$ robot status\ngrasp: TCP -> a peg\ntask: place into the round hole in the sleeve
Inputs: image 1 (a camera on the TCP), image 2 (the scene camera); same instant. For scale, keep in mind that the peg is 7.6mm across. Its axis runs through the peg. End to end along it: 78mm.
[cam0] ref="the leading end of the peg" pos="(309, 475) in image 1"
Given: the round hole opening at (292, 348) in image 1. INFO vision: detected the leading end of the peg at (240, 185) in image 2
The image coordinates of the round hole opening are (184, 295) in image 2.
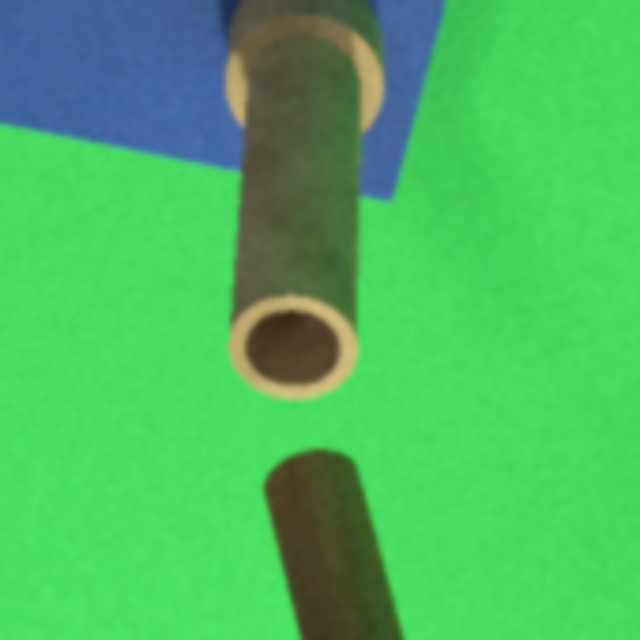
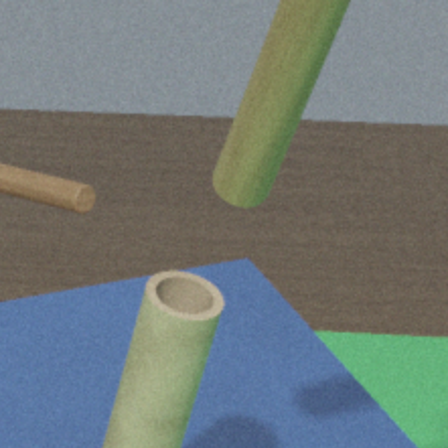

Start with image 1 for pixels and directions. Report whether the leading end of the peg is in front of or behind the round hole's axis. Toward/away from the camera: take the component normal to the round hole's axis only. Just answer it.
in front
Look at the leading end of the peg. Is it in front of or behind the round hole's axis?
in front
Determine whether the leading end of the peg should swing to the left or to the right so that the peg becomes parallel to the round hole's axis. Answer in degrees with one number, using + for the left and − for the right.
-14
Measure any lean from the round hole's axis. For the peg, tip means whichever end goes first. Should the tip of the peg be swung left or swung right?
It should be swung right.
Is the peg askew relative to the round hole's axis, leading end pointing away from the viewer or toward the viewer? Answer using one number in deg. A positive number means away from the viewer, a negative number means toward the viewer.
-11
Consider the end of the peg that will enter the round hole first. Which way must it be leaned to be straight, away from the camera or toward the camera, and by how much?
Away from the camera, 11°
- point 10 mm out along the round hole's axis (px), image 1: (289, 429)
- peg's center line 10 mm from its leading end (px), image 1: (337, 582)
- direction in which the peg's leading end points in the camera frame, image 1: [-0.23, -0.88, 0.41]
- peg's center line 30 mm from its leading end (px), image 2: (304, 27)
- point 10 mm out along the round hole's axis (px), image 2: (202, 234)
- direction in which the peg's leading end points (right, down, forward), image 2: [-0.22, 0.46, 0.86]
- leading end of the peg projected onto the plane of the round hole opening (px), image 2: (207, 297)
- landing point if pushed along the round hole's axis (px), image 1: (314, 325)
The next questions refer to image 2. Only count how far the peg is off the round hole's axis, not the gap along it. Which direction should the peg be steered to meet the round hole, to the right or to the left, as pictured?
It should be steered to the left.
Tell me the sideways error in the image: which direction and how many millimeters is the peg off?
Right, 3 mm
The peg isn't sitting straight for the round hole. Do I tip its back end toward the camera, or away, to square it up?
Away
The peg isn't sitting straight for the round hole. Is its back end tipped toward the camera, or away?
Toward
